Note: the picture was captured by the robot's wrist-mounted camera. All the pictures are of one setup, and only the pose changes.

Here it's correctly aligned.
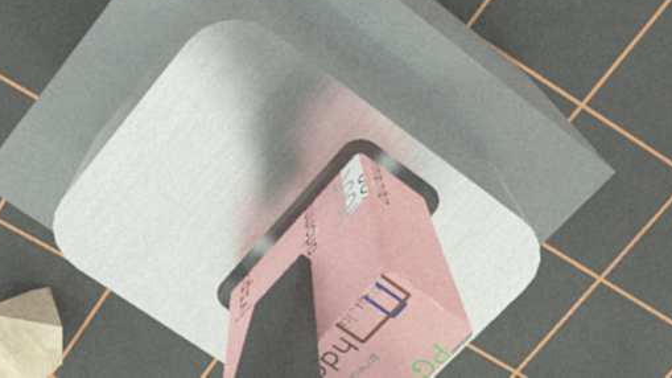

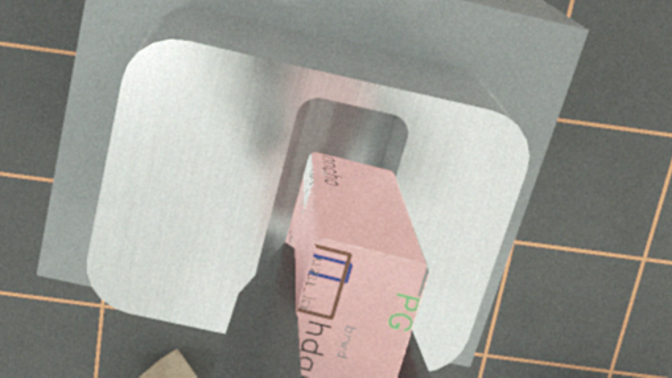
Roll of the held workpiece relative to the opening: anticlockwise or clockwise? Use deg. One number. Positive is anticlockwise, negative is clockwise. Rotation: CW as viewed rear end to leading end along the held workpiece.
-1
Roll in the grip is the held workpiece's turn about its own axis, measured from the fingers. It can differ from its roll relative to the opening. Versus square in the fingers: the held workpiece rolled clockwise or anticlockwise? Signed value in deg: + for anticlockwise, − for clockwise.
24
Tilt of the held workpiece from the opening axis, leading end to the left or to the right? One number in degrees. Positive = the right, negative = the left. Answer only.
0
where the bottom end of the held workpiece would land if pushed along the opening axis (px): x=323, y=233

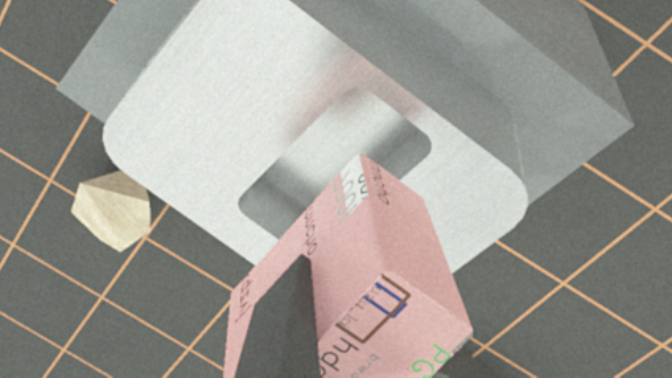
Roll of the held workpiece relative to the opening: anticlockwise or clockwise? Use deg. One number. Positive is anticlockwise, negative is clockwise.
-1
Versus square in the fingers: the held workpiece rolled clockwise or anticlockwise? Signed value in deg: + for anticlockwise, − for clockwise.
0
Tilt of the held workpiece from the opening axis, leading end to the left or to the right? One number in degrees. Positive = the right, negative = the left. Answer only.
-10
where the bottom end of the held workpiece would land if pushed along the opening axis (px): x=338, y=180

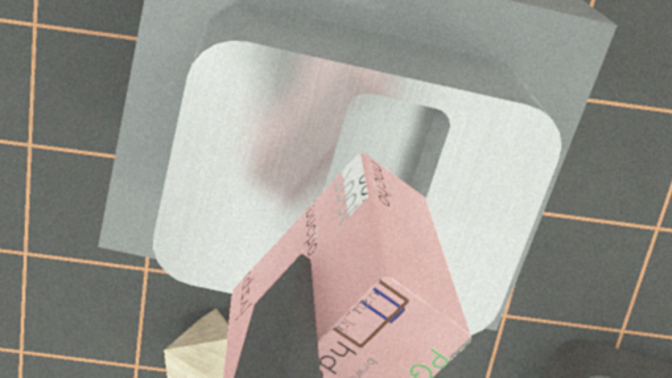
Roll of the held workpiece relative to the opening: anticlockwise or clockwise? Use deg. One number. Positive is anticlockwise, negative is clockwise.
-25
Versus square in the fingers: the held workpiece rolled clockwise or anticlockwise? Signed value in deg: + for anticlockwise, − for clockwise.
0
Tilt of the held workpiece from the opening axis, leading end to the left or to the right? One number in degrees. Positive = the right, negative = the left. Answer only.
0
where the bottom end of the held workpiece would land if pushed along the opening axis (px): x=322, y=187

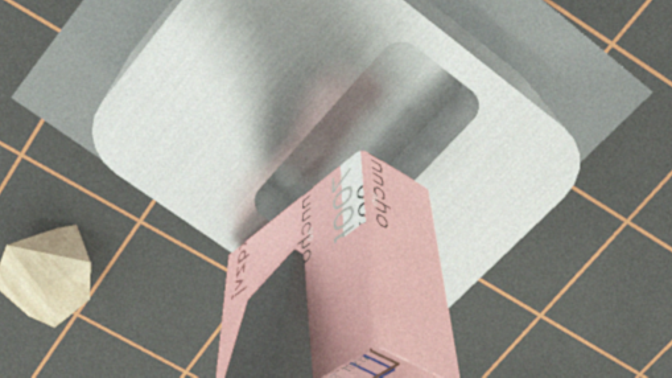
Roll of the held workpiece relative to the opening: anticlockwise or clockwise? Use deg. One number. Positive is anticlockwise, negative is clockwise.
0
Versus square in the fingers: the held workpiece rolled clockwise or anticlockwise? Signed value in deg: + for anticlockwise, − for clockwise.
-1
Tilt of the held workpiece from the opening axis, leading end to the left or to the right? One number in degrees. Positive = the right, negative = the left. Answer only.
4
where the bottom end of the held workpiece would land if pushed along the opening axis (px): x=322, y=205

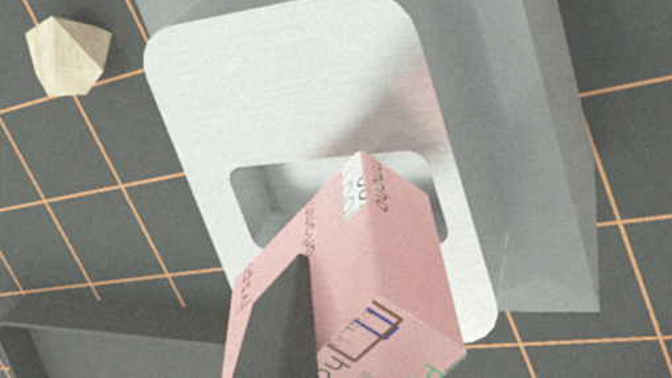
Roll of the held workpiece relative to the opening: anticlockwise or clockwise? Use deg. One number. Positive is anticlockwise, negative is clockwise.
33
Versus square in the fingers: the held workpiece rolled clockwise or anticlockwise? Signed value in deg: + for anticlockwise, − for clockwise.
1
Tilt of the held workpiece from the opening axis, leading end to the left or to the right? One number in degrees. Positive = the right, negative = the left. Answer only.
-18
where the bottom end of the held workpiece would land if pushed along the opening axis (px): x=348, y=195

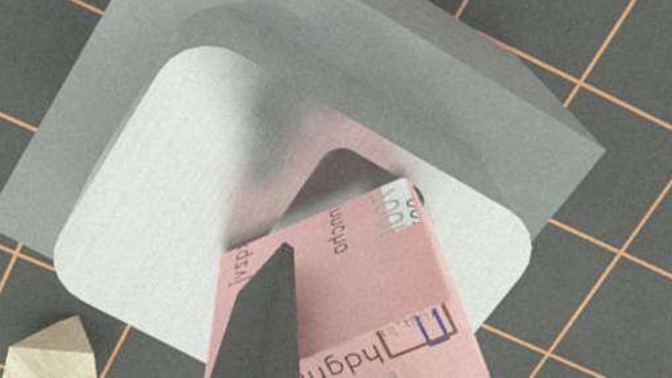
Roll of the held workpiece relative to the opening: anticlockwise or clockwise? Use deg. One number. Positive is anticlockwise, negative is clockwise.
-32
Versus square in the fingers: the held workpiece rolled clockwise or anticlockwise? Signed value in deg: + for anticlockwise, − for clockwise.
-26
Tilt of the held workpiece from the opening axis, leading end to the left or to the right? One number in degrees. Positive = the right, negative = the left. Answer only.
0
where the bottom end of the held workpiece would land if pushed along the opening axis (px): x=328, y=244

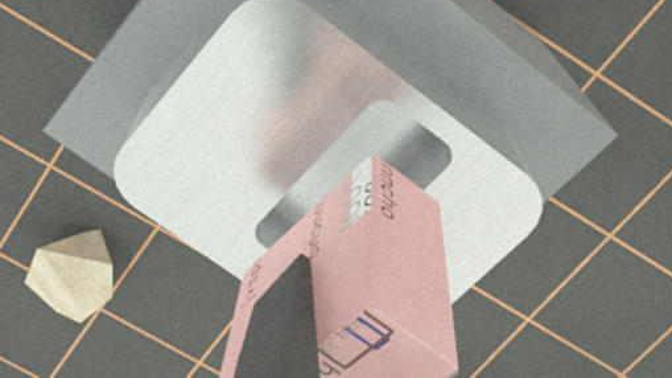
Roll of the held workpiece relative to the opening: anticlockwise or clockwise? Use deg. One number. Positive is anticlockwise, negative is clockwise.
0
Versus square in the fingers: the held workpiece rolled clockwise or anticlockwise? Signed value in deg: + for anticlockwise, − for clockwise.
0
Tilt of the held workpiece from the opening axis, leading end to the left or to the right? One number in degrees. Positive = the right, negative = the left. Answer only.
5
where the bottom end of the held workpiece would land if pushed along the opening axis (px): x=334, y=181
